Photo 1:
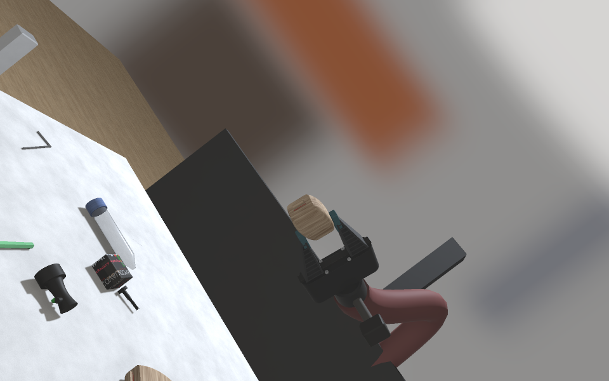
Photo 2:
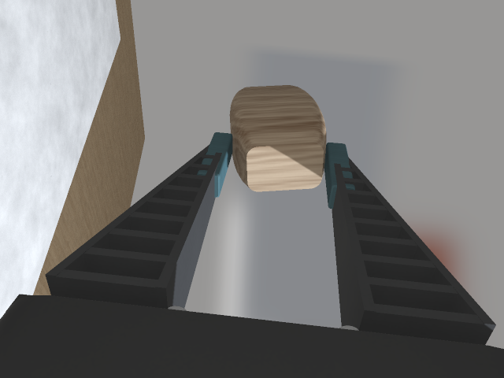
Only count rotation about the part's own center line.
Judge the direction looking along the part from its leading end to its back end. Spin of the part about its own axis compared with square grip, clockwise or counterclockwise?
clockwise
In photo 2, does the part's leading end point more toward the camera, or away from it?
away
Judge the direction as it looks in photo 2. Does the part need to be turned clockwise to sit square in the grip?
yes
